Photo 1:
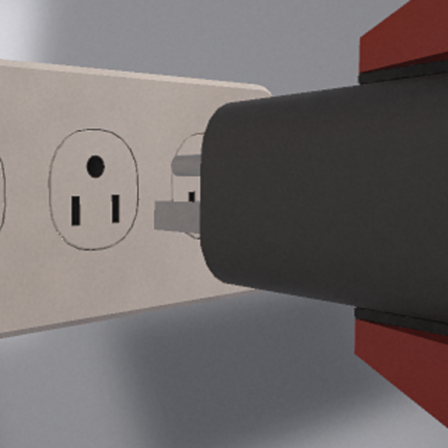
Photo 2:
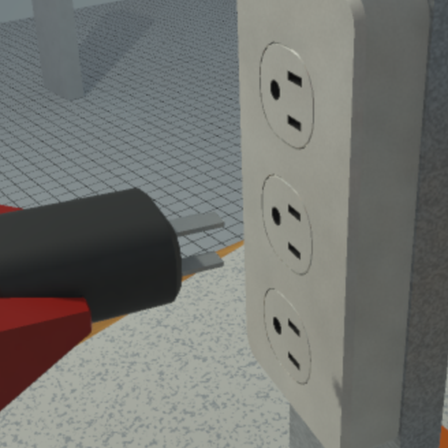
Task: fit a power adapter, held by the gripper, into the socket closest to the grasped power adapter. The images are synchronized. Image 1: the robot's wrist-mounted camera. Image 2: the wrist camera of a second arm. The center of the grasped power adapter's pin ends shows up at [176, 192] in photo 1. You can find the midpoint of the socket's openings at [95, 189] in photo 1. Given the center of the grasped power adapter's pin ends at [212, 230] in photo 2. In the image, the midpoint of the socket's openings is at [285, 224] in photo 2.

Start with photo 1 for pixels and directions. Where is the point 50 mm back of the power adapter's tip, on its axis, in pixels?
[419, 196]
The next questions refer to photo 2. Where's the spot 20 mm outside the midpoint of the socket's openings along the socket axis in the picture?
[224, 240]
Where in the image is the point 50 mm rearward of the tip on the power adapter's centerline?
[36, 269]
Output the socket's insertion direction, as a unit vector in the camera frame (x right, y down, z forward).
[0.91, -0.20, 0.35]
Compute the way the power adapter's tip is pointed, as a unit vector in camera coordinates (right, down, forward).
[0.92, -0.17, 0.37]
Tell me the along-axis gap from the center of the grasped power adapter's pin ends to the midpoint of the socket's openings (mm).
23.7 mm
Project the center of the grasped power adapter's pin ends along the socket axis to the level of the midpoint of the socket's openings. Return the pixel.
[286, 211]
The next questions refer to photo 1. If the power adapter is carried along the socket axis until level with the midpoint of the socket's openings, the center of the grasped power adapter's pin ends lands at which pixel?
[110, 190]
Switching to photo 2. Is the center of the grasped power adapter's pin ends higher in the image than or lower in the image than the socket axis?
Higher
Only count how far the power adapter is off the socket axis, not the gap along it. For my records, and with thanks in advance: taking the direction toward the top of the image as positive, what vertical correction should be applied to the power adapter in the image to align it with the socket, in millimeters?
-3.7 mm
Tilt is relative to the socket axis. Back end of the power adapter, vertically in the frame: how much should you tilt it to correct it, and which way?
2°, down
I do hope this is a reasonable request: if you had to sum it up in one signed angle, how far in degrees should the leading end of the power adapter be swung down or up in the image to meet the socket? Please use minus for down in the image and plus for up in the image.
+2°
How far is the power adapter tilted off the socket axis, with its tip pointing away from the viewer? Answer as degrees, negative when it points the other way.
1
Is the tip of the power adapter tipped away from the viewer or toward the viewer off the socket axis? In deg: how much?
Away, 1 deg
